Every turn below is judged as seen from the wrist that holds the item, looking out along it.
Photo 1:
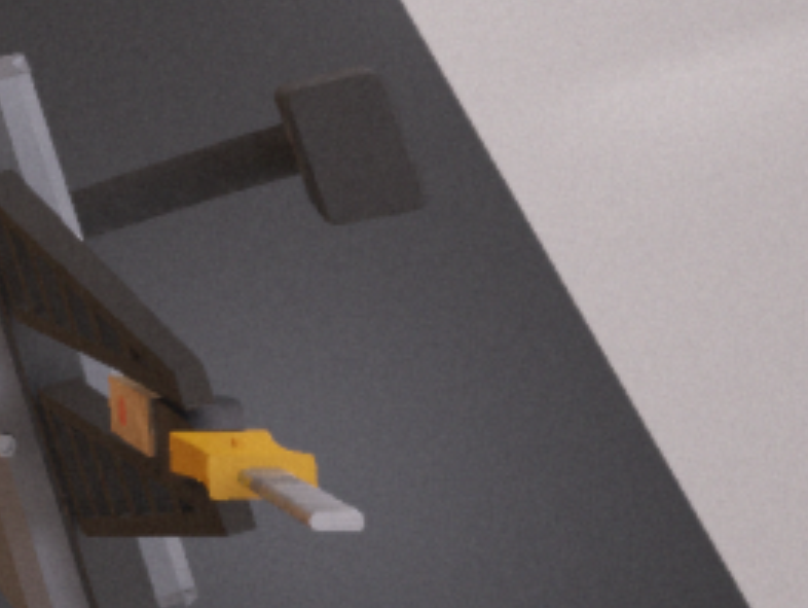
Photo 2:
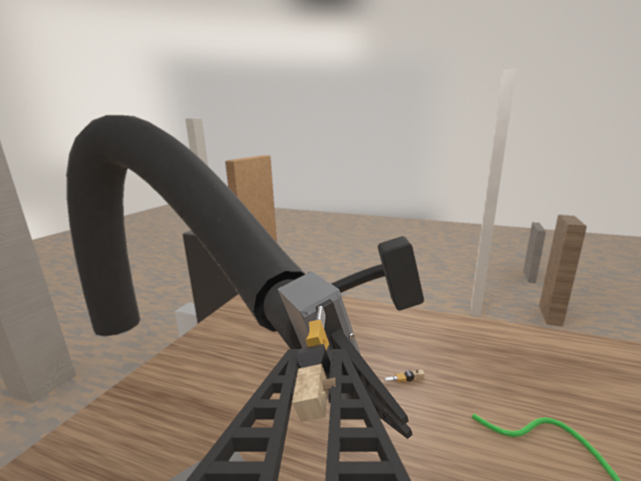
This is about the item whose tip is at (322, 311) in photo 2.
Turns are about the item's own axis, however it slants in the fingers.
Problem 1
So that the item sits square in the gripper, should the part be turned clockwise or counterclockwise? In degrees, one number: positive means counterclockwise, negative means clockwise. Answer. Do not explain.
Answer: -15
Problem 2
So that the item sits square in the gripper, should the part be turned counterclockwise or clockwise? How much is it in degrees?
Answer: clockwise, 15°
